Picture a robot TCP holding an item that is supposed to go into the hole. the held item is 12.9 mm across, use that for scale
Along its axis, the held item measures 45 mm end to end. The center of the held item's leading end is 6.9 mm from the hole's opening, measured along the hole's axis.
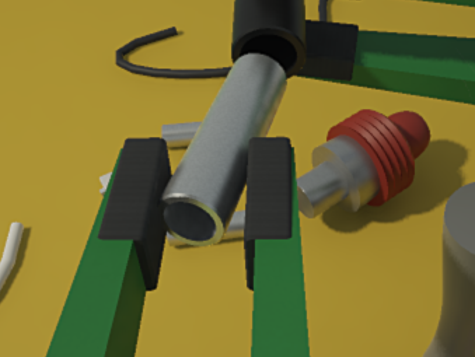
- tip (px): (258, 79)
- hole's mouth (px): (268, 56)
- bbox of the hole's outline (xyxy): [239, 34, 297, 77]
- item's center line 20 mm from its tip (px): (232, 133)
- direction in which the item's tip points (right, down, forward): [0.25, -0.70, 0.67]
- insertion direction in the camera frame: [0.01, -0.85, 0.53]
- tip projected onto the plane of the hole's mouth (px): (259, 57)
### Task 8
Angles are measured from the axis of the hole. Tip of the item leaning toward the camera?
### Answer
No
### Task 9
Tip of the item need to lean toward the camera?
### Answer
Yes
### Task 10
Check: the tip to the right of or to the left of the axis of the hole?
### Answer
left
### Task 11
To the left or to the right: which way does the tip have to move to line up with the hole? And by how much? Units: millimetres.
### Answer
2 mm right
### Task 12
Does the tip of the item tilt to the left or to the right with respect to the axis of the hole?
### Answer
right
